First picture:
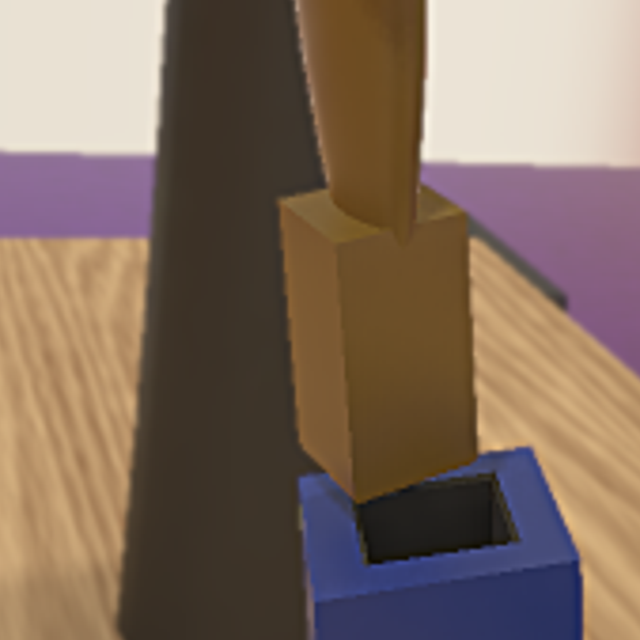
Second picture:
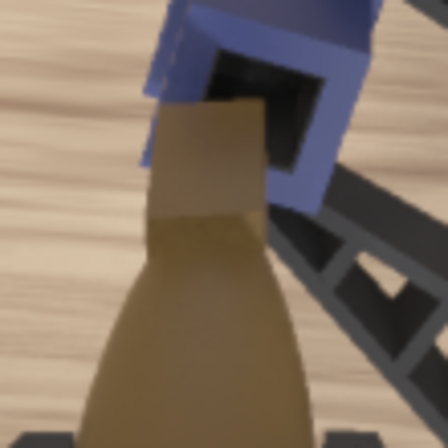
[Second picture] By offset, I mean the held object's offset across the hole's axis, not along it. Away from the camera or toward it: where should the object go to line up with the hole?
Toward it

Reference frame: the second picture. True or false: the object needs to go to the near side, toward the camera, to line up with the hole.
True

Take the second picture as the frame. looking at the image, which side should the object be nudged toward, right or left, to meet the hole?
right

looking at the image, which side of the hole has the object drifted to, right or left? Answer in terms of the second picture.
left

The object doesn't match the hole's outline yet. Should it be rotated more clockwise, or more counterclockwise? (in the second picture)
It should be rotated more clockwise.

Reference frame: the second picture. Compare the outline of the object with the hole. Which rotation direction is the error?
Counterclockwise

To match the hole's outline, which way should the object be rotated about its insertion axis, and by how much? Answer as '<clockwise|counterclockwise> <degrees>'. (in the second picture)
clockwise 19

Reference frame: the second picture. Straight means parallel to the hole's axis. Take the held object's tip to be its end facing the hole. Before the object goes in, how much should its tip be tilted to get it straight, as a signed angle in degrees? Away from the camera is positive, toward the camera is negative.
+2°

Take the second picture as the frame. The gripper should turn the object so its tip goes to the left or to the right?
So the tip goes to the right.

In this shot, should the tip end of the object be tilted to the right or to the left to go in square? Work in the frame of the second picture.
It should be tilted to the right.
